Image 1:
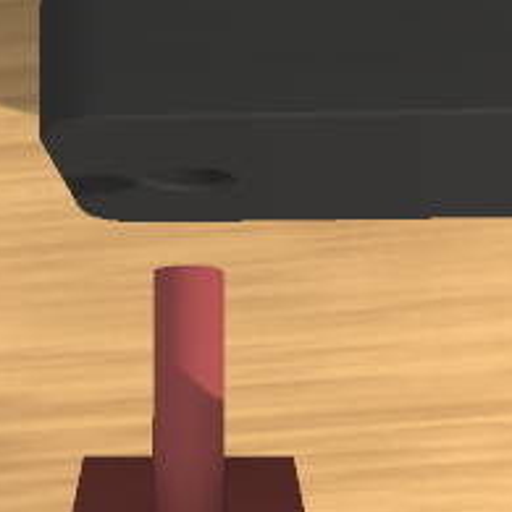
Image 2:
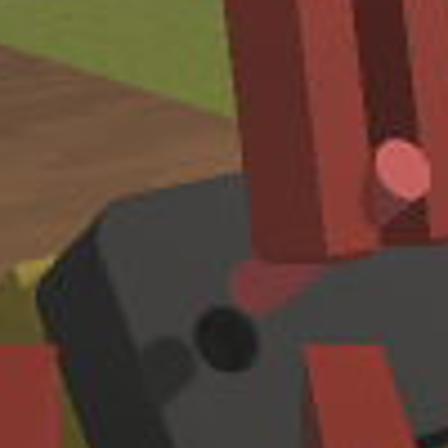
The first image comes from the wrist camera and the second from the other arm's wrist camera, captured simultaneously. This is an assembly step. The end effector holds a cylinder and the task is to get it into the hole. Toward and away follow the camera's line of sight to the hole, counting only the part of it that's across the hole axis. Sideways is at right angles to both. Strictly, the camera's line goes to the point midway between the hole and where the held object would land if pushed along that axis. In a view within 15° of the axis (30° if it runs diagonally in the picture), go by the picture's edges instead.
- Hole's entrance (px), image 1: [189, 179]
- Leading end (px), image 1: [188, 271]
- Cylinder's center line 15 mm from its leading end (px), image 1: [188, 404]
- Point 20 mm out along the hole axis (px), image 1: [189, 352]
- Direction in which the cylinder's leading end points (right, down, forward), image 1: [0.00, -1.00, 0.09]
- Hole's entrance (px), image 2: [227, 339]
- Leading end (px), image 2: [254, 288]
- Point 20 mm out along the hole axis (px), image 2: [291, 290]
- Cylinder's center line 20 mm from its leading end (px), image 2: [322, 233]
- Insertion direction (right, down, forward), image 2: [-0.41, 0.35, 0.84]
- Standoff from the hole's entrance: 11.4 mm
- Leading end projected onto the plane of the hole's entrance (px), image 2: [219, 316]
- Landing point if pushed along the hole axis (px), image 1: [188, 172]
